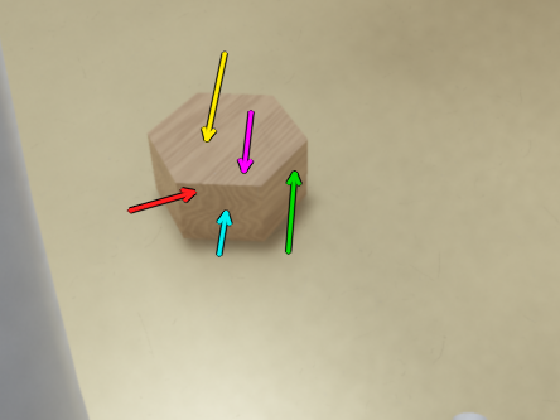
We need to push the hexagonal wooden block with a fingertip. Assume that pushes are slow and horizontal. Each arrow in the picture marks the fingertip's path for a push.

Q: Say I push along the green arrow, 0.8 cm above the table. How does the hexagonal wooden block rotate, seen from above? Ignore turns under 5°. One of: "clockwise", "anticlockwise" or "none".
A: anticlockwise
